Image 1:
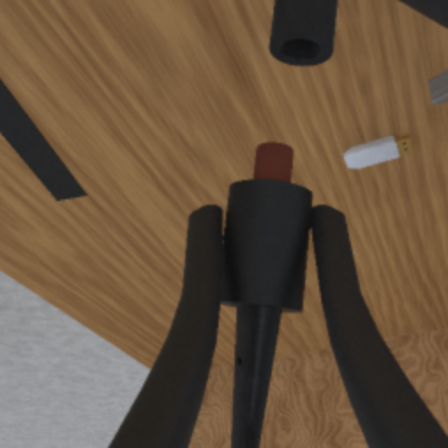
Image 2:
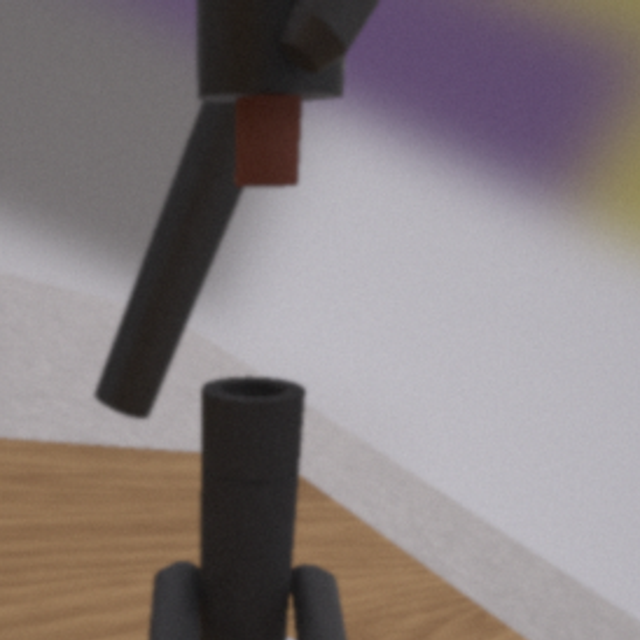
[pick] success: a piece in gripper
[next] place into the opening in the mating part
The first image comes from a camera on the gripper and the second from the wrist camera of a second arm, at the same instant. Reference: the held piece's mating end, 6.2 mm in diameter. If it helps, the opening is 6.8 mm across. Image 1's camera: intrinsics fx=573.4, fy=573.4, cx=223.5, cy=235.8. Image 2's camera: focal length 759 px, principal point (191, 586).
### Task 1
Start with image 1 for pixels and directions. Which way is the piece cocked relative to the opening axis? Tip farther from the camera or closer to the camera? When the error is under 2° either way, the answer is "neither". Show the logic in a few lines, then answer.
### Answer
If it were straight, the piece would be seen about 69° from end-on
It's seen about 70° from end-on
Its tail end leans 70 - 69 = 1° farther from the camera, so its tip points closer to the camera
So: neither

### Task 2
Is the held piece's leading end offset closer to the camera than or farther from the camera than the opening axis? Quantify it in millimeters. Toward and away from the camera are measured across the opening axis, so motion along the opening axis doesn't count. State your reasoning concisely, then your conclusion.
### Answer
Image 1: tip at (275, 148), opening at (300, 50)
Image 2: tip at (266, 186), opening at (253, 388)
Let g be the gap along the axis, d the offset away from image 1's camera, and s the offset to the right in image 1
s ≈ -2.5 mm
In image 1 it looks 15.6 mm out along the axis: 0.86 g + 0.51 d + 0.01 s = 15.6
In image 2 it looks 0.4 mm across the axis (right is positive): -0.88 d + 0.47 s = 0.4
Solving: g = 19.2 mm, d = -1.8 mm
So: Closer, 1.8 mm

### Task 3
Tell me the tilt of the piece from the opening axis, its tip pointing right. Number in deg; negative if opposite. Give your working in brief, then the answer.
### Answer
Tip at (275, 148)
30 mm back along its center line: (256, 332)
If it were straight, that would be at (254, 332)
The difference has a component of 1.7 px right
At about 6.5 px/mm, that's 1.7 / 6.5 = 0.3 mm
Its tail end leans asin(0.3 / 30) = 1° that way, so its tip points left
So: -1

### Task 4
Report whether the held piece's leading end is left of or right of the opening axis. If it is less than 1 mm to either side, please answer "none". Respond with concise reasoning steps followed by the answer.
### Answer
Tip at (275, 148), opening at (300, 50)
Gap along the axis ≈ 19.2 mm
Pushed straight in, it lands at (287, 43)
Its miss has a component of 14.5 px left
Scale that way ≈ 5.81 px/mm
Offset = 14.5 / 5.81 = 2.5 mm
So: Left
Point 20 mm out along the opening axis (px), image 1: (289, 158)
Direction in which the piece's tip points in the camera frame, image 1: [0.11, -0.98, 0.18]
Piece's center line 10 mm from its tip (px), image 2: (270, 63)
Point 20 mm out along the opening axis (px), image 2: (262, 176)
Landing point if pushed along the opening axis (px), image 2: (257, 381)

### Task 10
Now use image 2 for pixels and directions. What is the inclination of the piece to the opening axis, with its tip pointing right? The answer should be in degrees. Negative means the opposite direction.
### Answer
1
